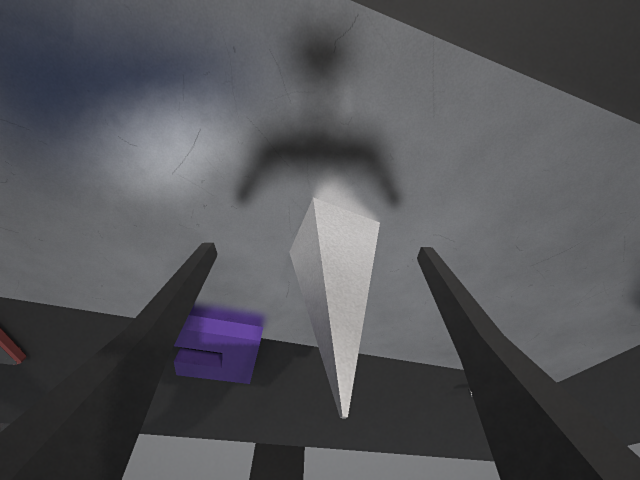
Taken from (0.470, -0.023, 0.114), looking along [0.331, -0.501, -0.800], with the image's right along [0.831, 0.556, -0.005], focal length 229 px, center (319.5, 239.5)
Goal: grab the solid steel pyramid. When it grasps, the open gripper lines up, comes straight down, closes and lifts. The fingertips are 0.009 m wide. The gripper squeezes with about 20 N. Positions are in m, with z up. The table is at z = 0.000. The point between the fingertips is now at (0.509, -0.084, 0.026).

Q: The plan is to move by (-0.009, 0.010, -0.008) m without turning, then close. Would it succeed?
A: No

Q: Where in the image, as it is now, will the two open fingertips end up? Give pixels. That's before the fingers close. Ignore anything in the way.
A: (210, 218) and (416, 222)
